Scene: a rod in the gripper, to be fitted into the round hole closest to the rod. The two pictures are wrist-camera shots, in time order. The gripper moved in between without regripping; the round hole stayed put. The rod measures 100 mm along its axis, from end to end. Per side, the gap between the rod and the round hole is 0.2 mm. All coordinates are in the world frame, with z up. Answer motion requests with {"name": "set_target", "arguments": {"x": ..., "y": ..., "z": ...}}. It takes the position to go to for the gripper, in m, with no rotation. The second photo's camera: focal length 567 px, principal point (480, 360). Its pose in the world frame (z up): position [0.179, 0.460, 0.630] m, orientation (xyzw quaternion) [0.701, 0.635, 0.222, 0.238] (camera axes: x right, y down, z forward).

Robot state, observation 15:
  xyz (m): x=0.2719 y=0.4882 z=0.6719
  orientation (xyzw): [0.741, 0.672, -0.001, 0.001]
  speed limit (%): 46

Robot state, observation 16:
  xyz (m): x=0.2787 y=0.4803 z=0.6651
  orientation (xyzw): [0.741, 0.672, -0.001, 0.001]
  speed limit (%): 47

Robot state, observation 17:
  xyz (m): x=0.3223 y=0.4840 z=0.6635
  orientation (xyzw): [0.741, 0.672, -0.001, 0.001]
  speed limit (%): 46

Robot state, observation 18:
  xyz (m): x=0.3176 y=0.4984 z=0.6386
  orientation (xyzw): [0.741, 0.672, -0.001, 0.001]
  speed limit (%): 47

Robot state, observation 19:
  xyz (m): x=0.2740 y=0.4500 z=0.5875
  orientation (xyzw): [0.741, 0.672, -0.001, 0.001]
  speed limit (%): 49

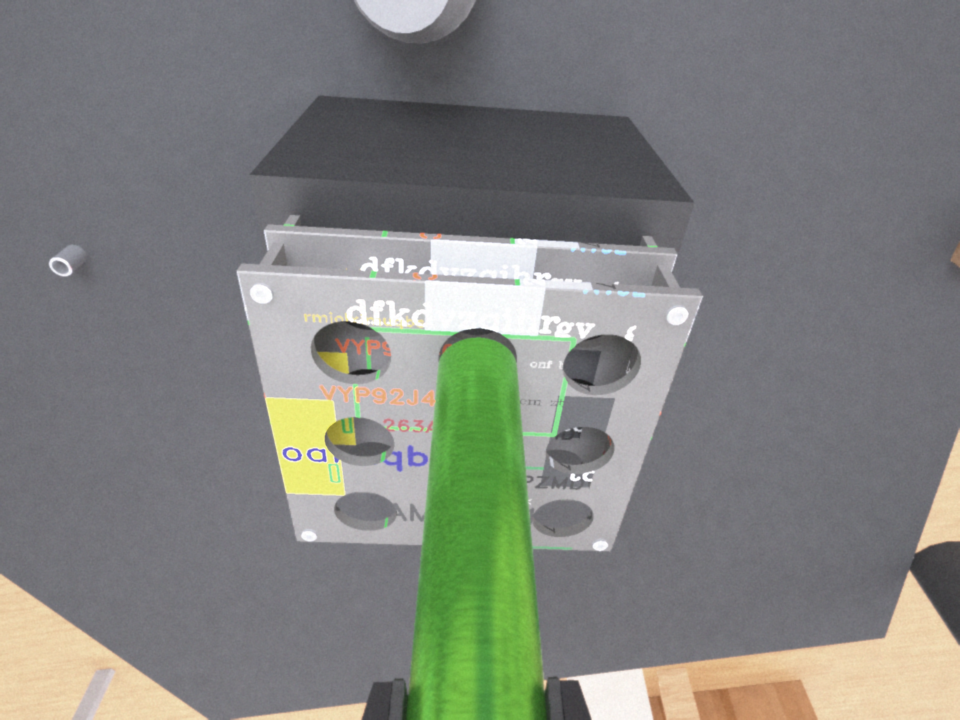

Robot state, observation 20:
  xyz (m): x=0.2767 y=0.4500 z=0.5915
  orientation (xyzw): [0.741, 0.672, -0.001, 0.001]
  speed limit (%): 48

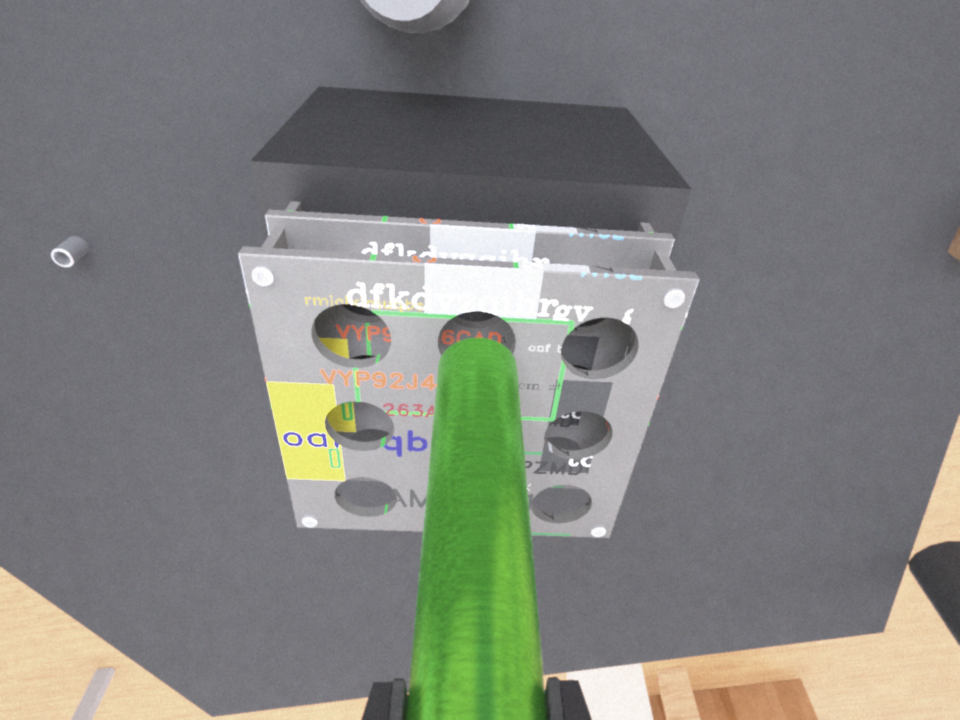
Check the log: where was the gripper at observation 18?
x=0.3176 y=0.4984 z=0.6386
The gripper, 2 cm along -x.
{"name": "set_target", "arguments": {"x": 0.2567, "y": 0.4500, "z": 0.5915}}
